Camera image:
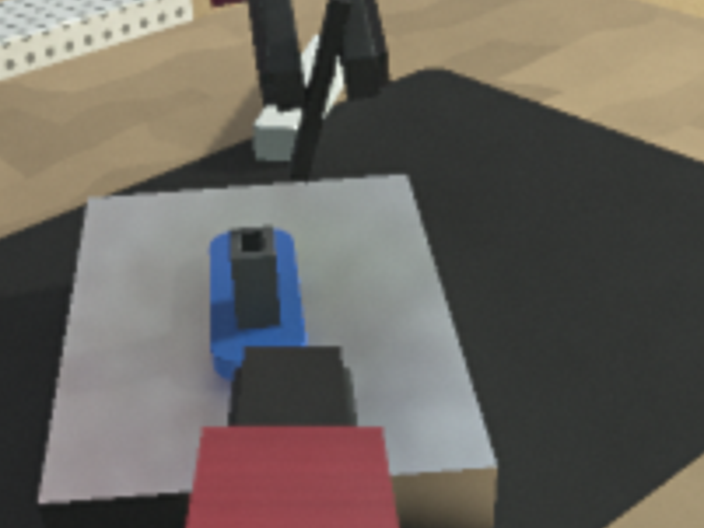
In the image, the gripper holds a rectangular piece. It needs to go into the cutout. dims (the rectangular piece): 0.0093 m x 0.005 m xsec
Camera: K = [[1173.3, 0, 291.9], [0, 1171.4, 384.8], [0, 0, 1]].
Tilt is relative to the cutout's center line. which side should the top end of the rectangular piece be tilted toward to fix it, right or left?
left

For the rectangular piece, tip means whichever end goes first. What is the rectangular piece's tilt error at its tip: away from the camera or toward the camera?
The tip is off by 8° toward the camera.

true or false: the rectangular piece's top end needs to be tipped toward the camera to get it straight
true

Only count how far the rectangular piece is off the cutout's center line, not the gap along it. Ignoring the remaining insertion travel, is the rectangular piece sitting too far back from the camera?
Yes.

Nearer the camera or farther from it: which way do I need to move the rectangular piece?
Nearer the camera.

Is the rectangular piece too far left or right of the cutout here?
right

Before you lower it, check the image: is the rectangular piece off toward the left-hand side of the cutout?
No

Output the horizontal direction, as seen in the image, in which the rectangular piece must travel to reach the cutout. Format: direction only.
left
